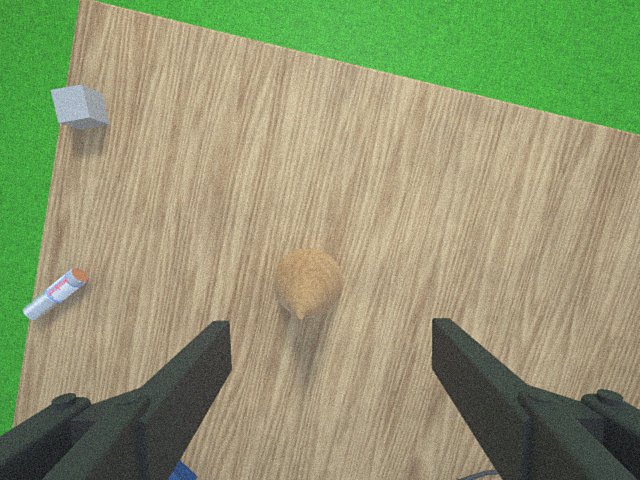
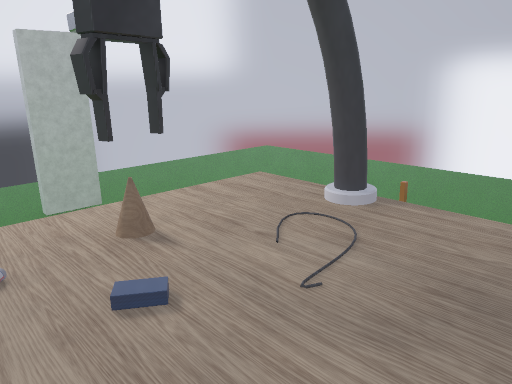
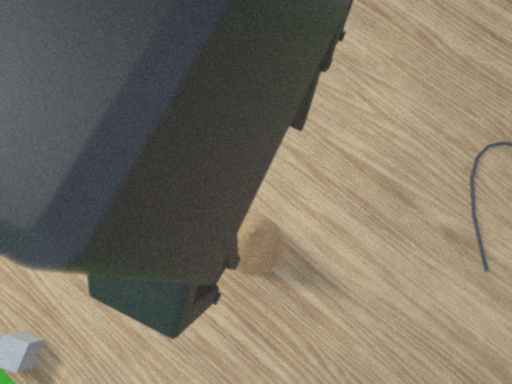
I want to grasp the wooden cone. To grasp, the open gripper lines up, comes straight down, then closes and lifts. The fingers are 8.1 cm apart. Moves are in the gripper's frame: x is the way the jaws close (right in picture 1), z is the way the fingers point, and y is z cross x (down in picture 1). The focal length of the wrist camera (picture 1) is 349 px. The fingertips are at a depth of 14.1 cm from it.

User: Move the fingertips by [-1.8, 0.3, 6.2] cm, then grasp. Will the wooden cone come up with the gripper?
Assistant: Yes.

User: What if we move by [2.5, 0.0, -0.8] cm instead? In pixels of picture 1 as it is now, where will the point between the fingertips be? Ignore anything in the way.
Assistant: [396, 353]

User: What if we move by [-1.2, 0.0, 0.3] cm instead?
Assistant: [301, 342]

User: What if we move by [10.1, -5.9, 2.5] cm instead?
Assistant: [552, 193]

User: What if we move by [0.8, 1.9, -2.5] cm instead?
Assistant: [357, 428]

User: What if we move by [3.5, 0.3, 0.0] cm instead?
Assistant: [418, 351]

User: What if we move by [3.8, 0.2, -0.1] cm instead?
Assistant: [425, 349]

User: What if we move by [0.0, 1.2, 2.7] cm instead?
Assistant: [330, 345]

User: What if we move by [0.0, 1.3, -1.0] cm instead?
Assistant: [331, 388]
